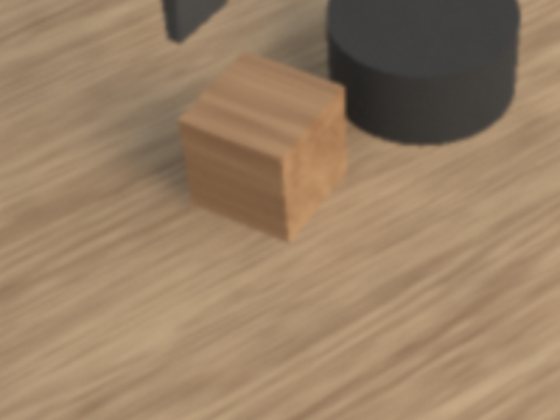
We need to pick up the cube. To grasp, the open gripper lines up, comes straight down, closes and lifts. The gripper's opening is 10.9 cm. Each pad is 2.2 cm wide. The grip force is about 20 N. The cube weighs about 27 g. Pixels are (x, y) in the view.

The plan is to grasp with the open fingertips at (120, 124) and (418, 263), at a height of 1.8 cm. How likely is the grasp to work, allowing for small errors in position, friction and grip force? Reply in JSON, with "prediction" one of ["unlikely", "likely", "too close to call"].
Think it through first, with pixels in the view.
Way in: clear.
The fingers overlap it by 1.8 cm from their tips.
Width at the pads: 3.7 cm
Once gripped, the pads press on it head-on.
Weight: about 27 g
Center of mass: (266, 146), 1.4 cm horizontally from the middle of where it's gripped
The pads can hold that.
Answer: {"prediction": "likely"}
